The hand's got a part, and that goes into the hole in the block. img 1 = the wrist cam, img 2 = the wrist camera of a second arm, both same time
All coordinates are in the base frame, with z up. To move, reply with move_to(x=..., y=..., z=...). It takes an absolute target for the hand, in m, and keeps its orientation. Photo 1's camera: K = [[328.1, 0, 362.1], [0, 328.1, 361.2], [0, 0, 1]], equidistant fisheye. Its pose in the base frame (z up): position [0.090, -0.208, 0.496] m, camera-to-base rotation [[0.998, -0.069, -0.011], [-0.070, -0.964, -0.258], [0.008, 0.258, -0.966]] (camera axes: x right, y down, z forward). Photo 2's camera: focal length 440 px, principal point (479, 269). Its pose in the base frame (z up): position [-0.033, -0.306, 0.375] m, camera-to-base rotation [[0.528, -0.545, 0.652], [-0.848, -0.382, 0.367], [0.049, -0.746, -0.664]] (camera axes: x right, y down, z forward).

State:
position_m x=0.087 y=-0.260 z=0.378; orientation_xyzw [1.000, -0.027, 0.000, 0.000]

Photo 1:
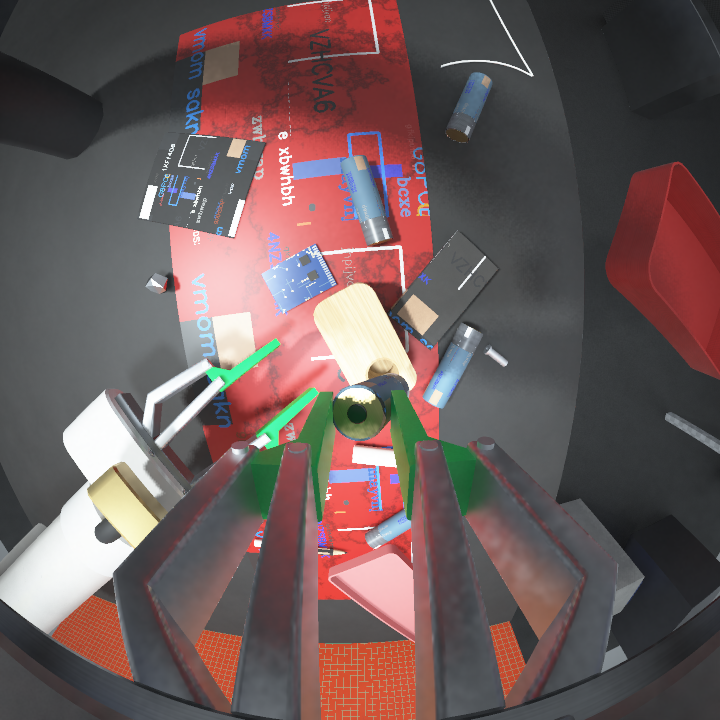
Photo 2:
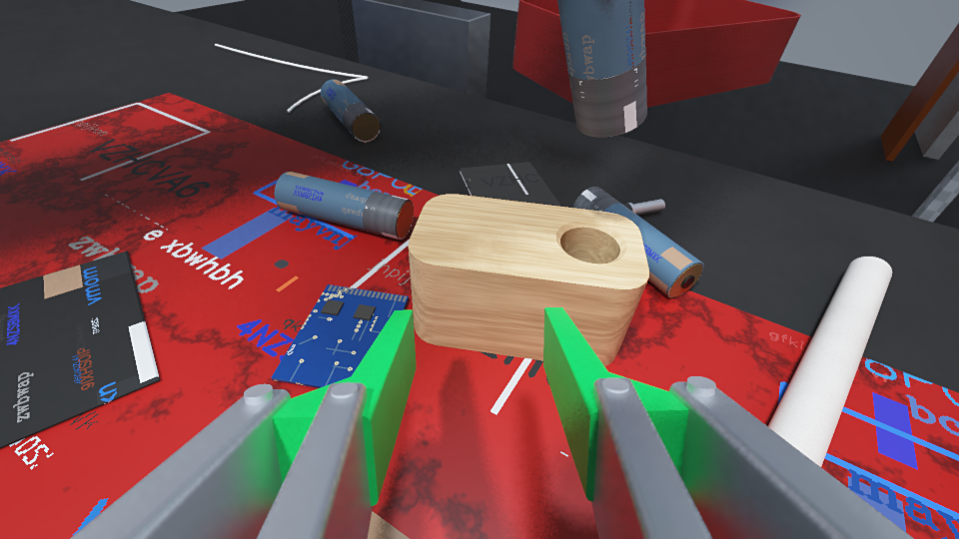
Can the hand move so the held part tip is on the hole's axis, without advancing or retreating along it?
move_to(x=0.086, y=-0.264, z=0.378)
